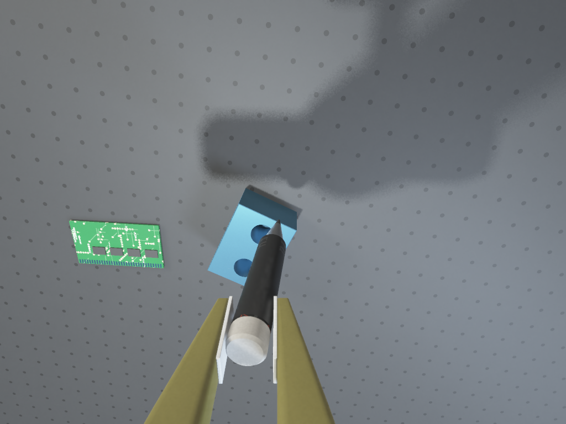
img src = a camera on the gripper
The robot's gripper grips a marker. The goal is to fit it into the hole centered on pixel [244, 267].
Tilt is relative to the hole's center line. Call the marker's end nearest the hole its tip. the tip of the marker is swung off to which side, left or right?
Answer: right

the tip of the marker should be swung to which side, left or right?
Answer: left

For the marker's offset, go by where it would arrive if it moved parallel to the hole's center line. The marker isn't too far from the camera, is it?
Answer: No, it isn't.

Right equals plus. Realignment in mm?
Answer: -14.7 mm

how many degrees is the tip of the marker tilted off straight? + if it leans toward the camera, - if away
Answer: +1.7°

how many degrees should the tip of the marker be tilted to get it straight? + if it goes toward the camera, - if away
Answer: -1.7°

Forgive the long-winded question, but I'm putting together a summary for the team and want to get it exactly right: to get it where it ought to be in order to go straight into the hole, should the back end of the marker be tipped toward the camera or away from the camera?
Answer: Toward
